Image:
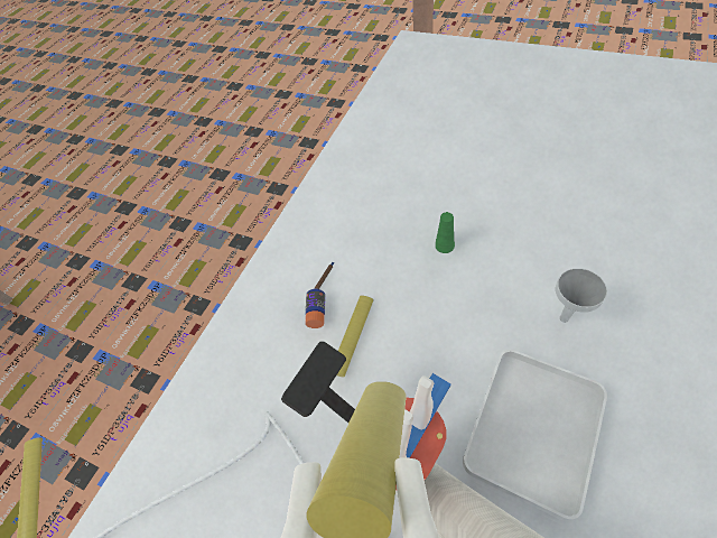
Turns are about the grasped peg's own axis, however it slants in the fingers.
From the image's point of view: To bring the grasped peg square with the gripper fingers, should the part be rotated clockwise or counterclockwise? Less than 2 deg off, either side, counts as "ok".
Counterclockwise

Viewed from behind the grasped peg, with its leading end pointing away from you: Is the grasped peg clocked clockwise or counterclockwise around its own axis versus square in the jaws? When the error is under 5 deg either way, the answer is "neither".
Clockwise
